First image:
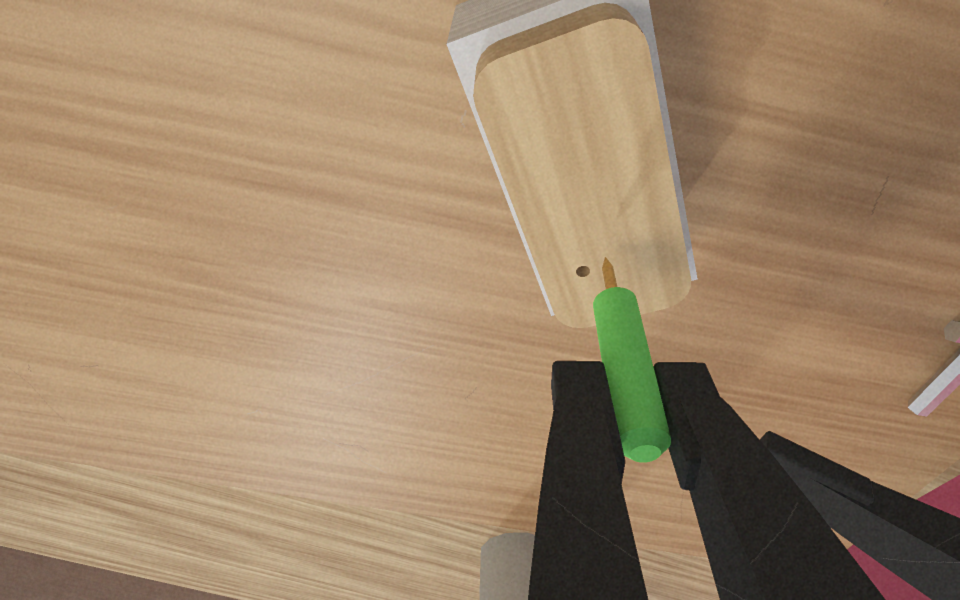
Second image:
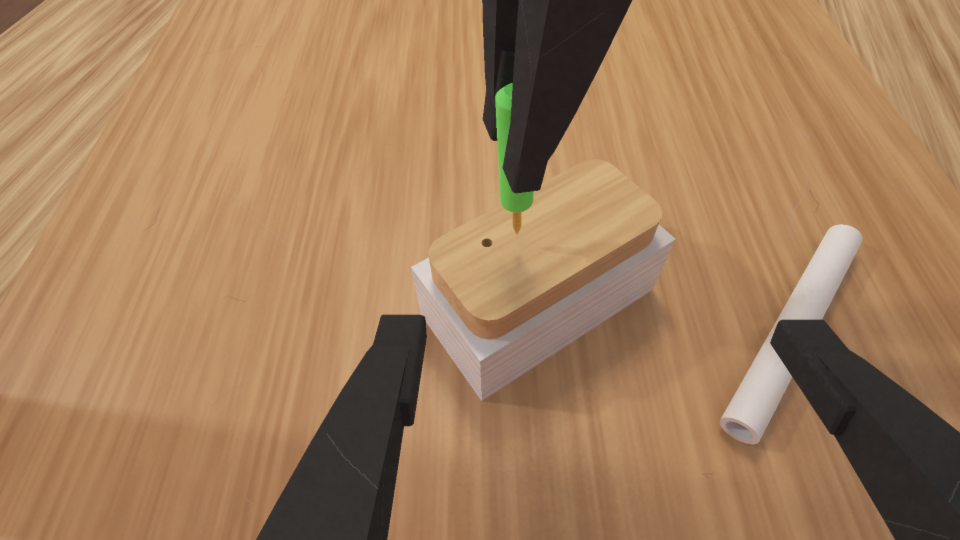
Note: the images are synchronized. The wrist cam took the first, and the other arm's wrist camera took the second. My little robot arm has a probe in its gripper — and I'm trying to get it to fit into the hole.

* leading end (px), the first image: (605, 257)
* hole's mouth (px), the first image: (583, 271)
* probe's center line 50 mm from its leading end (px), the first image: (643, 445)
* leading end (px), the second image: (517, 234)
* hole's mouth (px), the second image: (486, 242)
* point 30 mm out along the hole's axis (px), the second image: (486, 173)
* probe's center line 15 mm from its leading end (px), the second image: (516, 200)
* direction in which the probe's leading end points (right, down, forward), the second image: [0.08, 0.57, 0.82]
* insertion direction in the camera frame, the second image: [0.04, 0.58, 0.81]
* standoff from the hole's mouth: 6 mm
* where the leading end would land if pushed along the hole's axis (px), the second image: (516, 246)
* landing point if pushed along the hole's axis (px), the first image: (602, 243)

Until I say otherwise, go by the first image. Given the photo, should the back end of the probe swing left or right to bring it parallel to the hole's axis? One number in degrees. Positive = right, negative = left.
1

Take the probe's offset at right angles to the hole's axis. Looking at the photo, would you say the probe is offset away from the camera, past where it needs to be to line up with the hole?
No

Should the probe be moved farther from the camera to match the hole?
Yes

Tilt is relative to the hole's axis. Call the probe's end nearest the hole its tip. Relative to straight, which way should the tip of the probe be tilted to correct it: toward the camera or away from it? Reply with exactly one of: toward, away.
away

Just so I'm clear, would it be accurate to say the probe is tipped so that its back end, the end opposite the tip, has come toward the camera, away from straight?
No
